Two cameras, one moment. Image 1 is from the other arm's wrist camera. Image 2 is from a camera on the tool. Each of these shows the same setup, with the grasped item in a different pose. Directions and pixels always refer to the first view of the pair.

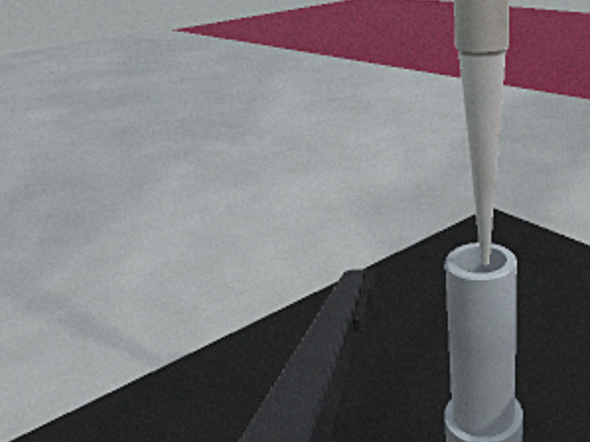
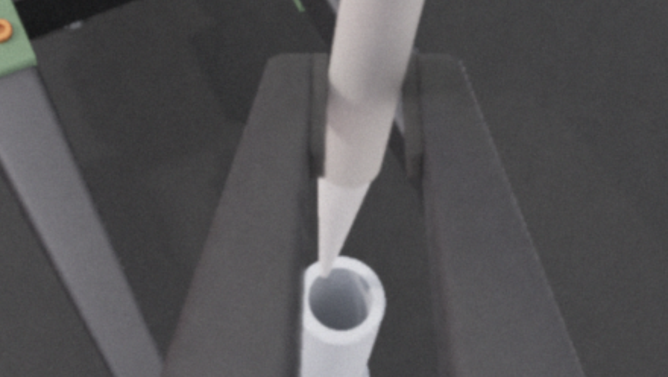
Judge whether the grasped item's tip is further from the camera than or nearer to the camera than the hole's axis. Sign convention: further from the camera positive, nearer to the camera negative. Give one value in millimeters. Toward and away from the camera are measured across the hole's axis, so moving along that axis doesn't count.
-4.8

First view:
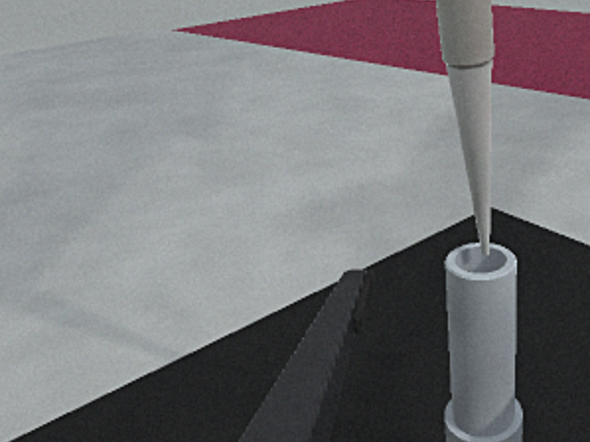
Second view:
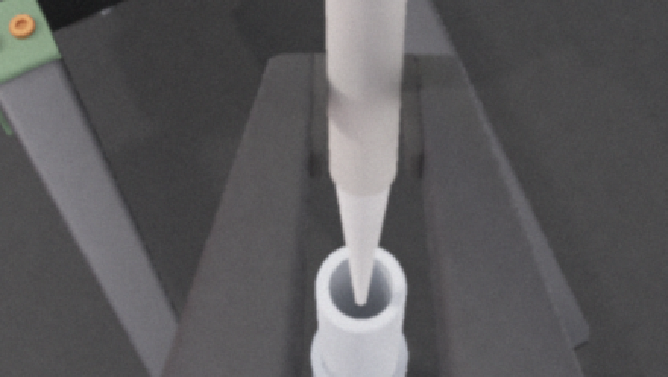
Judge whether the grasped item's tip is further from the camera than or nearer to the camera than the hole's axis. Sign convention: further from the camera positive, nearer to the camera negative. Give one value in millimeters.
2.0
